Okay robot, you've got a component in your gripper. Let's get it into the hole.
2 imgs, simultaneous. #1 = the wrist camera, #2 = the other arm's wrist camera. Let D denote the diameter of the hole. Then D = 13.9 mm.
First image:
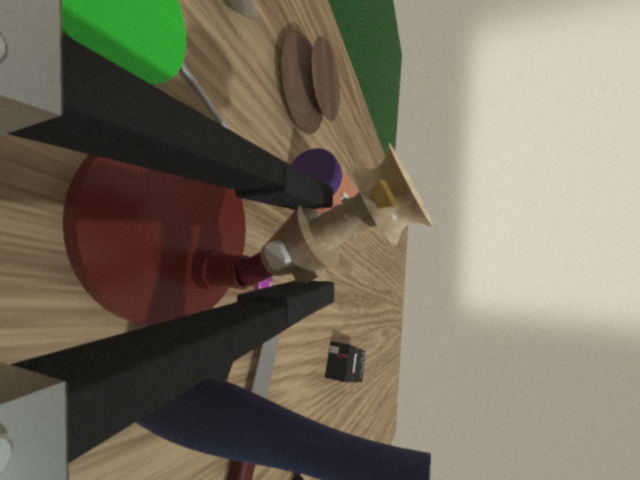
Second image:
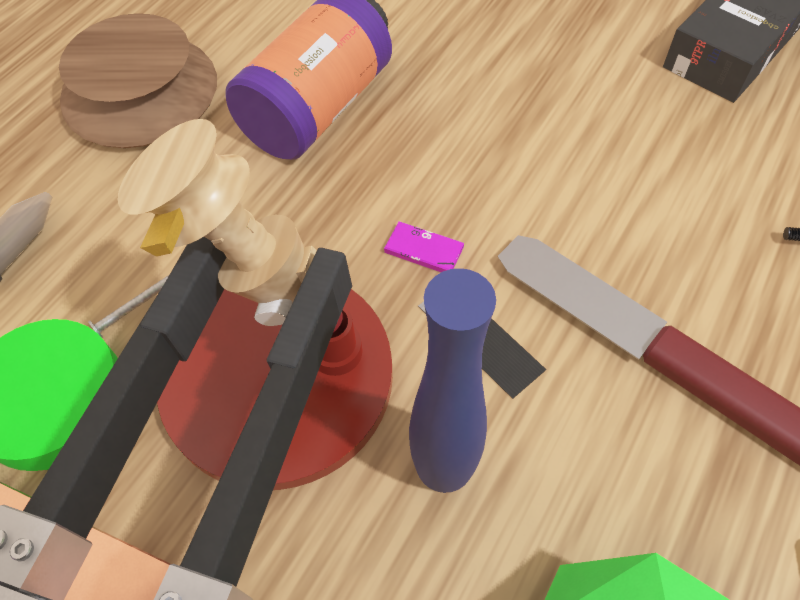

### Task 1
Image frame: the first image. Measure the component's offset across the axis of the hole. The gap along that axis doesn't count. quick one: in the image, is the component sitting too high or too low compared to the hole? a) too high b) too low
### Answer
b
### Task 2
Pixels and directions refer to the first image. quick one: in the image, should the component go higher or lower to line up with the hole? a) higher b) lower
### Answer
a
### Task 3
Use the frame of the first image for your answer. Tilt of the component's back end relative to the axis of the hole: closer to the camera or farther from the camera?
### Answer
Closer
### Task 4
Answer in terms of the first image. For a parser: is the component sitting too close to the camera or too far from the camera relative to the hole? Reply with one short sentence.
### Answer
It is too close to the camera.
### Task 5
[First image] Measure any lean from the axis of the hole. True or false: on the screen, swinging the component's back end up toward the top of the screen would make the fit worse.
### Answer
True
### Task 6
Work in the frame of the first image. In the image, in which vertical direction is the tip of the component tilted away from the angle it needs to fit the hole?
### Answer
Down
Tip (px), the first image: [247, 274]
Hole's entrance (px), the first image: [244, 272]
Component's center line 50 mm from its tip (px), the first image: [333, 227]
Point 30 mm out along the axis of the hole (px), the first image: [298, 276]
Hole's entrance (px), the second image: [329, 321]
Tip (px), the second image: [328, 321]
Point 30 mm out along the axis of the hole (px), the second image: [319, 278]
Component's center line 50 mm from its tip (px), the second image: [243, 239]
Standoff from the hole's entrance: 2.9 mm
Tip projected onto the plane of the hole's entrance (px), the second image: [329, 325]
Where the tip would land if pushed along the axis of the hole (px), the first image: [242, 273]
